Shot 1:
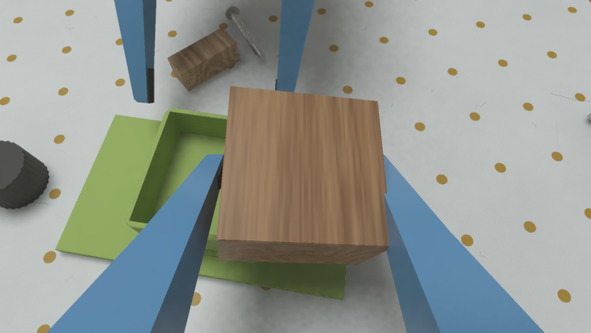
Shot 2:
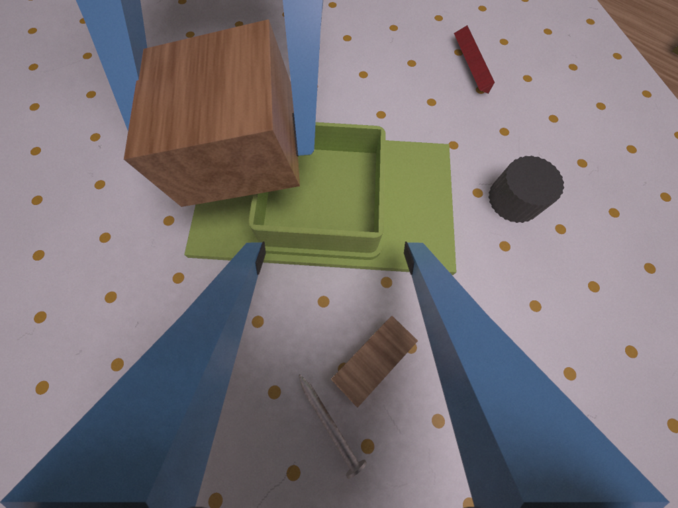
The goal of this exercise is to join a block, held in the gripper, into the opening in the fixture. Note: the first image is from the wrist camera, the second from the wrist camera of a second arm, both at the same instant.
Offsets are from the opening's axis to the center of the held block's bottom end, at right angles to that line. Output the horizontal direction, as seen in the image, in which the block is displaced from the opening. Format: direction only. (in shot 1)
right
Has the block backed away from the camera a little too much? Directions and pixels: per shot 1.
No
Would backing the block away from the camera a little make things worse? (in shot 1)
No
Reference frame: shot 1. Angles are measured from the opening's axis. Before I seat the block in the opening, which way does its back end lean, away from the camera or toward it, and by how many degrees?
Toward the camera, by 5 degrees.
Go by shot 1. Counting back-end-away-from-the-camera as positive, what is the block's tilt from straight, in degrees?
-5 degrees
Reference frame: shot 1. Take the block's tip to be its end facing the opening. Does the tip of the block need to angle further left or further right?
Further right
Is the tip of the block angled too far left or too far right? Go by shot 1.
Too far left
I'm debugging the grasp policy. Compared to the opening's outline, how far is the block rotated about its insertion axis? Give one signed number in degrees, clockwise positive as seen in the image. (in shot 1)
-9°
